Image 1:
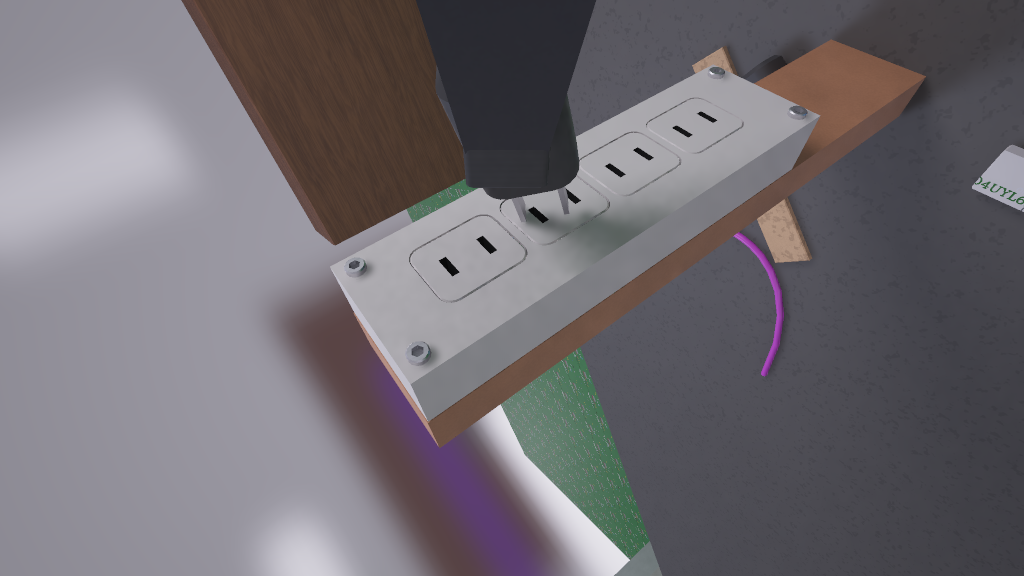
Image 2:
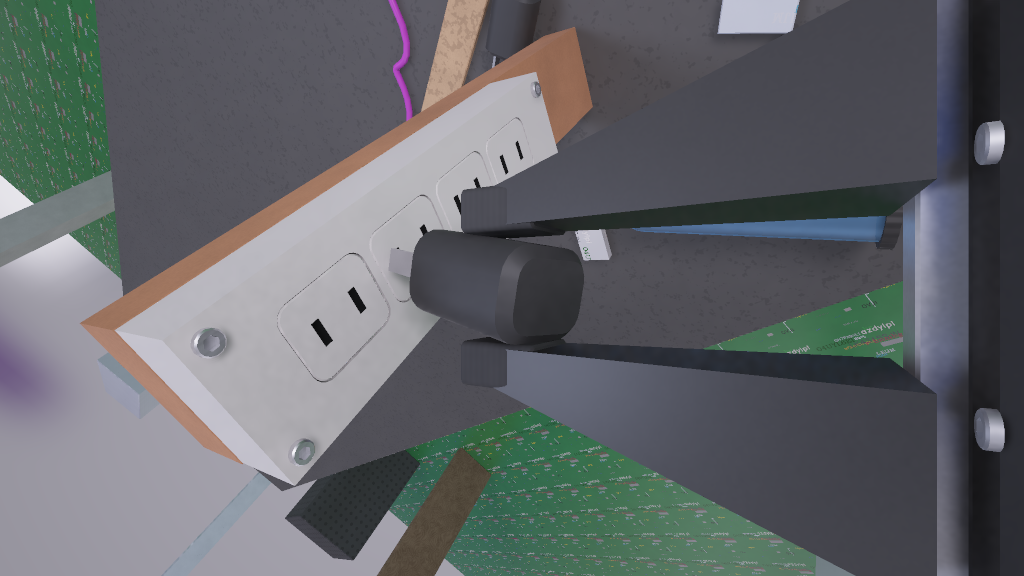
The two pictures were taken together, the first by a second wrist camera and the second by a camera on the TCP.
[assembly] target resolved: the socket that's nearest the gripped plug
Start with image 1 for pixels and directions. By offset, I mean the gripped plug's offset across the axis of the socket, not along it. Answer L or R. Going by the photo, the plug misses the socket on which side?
L

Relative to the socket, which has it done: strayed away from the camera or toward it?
toward

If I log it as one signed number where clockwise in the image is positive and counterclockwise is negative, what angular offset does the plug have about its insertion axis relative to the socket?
37°

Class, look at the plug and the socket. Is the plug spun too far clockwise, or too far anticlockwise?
clockwise

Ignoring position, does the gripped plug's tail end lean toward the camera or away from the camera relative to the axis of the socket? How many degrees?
toward, 10°

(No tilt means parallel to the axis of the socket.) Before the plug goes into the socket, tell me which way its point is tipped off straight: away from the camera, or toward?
Away

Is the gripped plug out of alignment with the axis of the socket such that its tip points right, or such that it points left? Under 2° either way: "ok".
right

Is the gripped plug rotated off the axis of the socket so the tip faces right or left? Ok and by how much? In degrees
right, 12°
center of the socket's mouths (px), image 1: (554, 205)
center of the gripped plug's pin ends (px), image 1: (544, 210)
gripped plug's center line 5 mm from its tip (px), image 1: (541, 199)
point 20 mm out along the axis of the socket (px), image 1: (557, 150)
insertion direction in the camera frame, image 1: [0.04, 0.60, 0.80]
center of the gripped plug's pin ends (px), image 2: (411, 260)
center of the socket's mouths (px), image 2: (414, 247)
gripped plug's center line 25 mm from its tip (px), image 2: (464, 275)
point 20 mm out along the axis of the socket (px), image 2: (467, 246)
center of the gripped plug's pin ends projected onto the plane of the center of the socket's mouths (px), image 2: (406, 260)
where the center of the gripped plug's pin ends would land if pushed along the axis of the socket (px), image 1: (544, 215)
